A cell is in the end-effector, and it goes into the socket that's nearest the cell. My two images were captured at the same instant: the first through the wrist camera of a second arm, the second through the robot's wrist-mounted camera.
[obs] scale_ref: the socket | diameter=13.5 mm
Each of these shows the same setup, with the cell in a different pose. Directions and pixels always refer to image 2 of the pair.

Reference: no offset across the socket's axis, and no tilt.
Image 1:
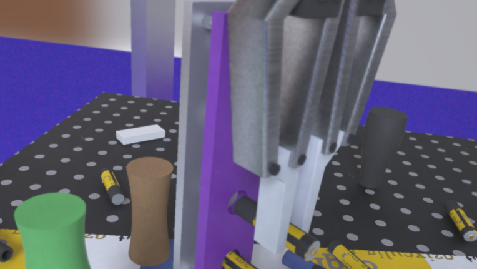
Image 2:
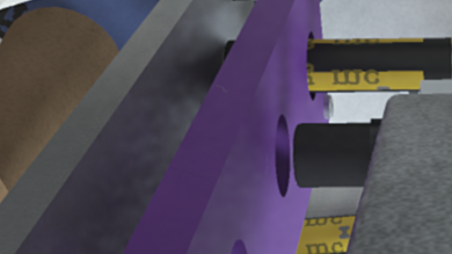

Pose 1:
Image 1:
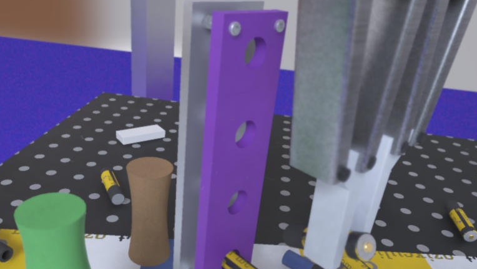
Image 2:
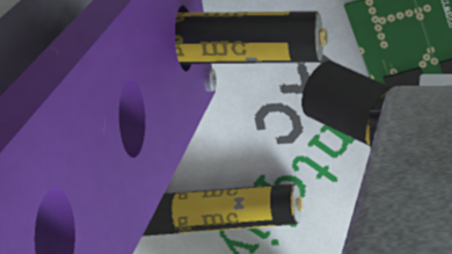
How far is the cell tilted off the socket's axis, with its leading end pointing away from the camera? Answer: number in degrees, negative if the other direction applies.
23

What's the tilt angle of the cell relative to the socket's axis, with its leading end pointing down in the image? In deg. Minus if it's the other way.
-23

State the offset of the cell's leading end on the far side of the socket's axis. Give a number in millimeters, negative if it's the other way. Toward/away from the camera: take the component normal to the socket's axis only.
0.6
